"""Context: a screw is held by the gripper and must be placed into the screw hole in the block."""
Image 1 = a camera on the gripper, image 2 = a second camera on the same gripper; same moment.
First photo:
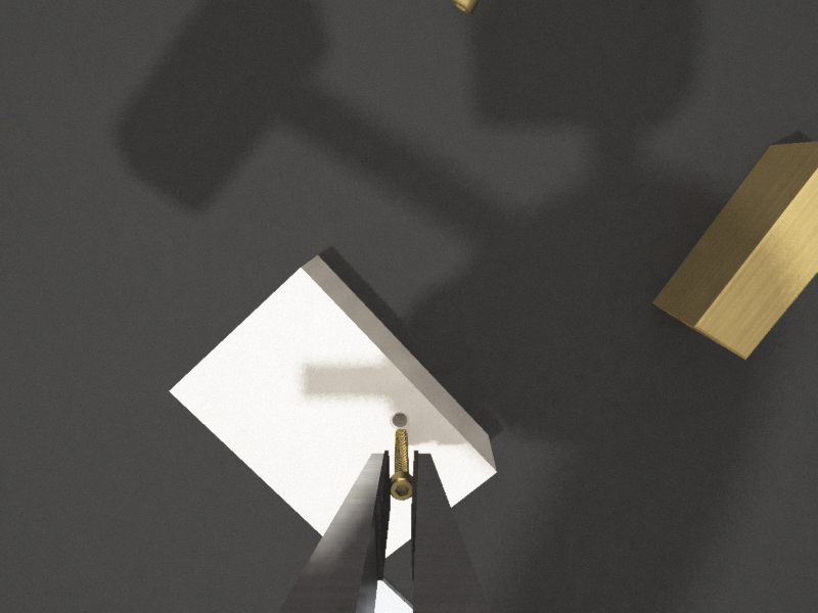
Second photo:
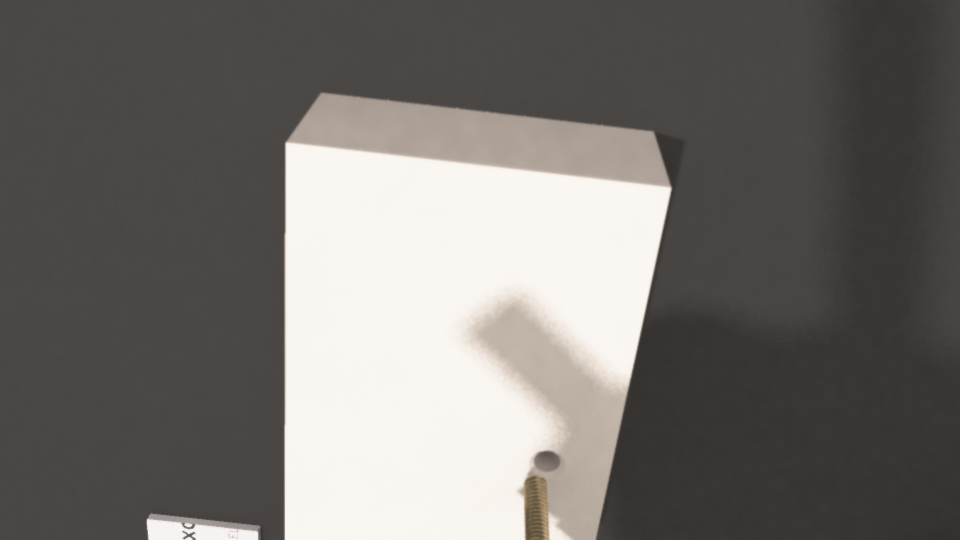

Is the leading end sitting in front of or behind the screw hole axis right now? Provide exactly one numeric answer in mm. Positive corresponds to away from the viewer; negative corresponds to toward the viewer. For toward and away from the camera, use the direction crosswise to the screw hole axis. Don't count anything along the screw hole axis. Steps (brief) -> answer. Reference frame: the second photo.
The second photo: leading end at (535, 482), screw hole at (547, 464)
The first photo: leading end at (401, 433), screw hole at (399, 421)
Let g be the gap along the axis, d the offset away from the second photo's camera, and s the offset to the right in the second photo
s ≈ -2.0 mm
In the second photo it looks 3.0 mm out along the axis: 0.64 g + 0.77 d + 0.01 s = 3.0
In the first photo it looks 0.8 mm across the axis (right is positive): 0.83 d + 0.56 s = 0.8
Solving: g = 1.9 mm, d = 2.3 mm
Answer: 2.3
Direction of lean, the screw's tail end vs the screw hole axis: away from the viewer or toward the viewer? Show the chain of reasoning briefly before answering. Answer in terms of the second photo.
If it were straight, the screw would be seen about 41° from end-on
It's seen about 43° from end-on
Its tail end leans 43 - 41 = 2° away from the viewer, so its leading end points toward the viewer
Answer: away
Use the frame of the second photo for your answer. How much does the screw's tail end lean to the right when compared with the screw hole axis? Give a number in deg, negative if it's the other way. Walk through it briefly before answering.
Leading end at (535, 482)
10 mm back along its center line: (536, 526)
If it were straight, that would be at (534, 524)
The difference has a component of 2.1 px to the right
At about 6.27 px/mm, that's 2.1 / 6.27 = 0.3 mm
Its tail end leans asin(0.3 / 10) = 2° that way, so its leading end points to the left
Answer: 2
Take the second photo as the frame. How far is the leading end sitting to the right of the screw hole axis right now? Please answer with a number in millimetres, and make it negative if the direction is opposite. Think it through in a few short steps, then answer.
Leading end at (535, 482), screw hole at (547, 464)
Gap along the axis ≈ 1.9 mm
Pushed straight in, it lands at (535, 475)
Its miss has a component of 11.8 px to the left
Scale that way ≈ 5.88 px/mm
Offset = 11.8 / 5.88 = 2.0 mm
Answer: -2.0
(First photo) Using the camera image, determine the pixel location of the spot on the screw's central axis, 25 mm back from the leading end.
(401, 480)
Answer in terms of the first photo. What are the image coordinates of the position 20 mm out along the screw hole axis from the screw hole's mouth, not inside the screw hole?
(396, 455)
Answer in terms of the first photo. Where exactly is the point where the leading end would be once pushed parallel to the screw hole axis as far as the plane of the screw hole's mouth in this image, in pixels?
(401, 430)
